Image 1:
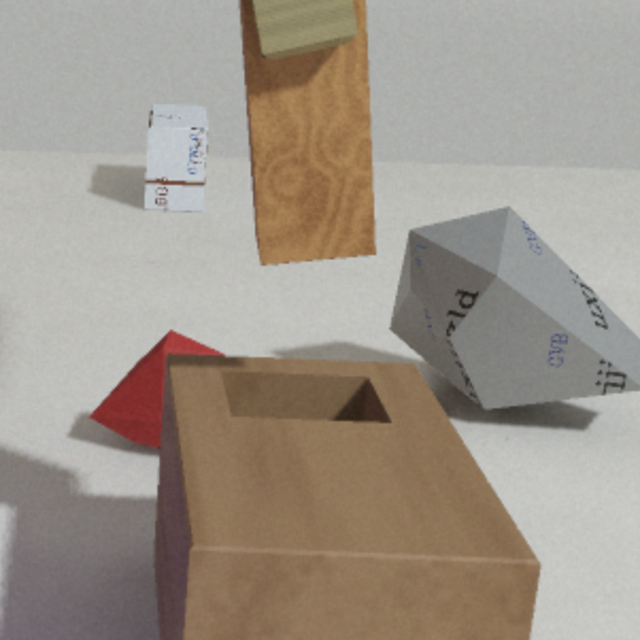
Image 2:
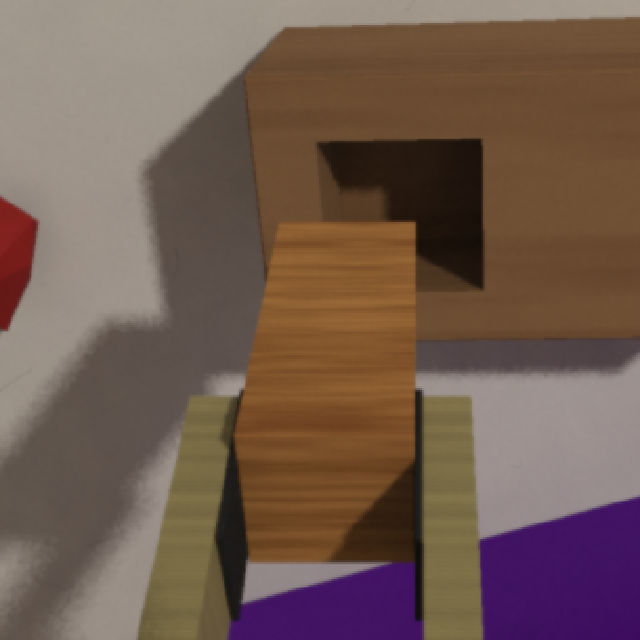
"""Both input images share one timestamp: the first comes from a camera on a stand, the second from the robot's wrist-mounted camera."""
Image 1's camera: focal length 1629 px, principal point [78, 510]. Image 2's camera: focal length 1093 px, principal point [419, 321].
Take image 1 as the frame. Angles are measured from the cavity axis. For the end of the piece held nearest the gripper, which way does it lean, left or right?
left
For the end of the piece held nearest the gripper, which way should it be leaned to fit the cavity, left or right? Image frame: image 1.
right
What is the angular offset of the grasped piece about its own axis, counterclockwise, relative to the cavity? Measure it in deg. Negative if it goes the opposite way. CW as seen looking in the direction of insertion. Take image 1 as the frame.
-2.3
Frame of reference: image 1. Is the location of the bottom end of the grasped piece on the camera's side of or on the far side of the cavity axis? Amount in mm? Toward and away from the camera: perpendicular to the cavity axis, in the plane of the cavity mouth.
5.4 mm to the far side
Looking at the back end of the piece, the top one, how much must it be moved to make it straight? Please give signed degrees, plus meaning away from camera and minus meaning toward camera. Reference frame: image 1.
+3.6°
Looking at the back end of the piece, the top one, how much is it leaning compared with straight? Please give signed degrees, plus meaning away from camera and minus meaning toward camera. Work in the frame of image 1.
-3.6°
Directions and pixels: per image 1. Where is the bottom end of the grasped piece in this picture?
[313, 245]
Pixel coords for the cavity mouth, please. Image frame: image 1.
[302, 395]
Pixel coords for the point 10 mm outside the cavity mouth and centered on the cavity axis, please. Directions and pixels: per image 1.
[308, 332]
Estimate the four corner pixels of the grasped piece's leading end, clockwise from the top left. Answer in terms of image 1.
[255, 237], [364, 226], [376, 255], [260, 266]
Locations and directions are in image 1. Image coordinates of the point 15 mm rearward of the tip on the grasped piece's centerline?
[308, 147]
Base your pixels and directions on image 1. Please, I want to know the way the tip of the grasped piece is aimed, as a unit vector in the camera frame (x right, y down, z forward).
[0.11, 0.91, 0.40]
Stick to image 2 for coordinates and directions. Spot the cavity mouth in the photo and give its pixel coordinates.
[402, 218]
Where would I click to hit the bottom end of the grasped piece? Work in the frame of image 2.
[350, 278]
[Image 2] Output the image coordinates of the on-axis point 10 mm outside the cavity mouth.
[398, 244]
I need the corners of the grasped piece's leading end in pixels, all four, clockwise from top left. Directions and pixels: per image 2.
[279, 220], [415, 220], [415, 332], [288, 332]
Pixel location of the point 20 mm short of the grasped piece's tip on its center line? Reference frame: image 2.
[340, 372]
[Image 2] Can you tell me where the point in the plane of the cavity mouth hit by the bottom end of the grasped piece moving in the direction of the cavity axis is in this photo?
[365, 217]
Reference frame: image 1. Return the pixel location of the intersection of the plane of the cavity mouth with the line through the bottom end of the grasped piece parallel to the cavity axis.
[301, 385]
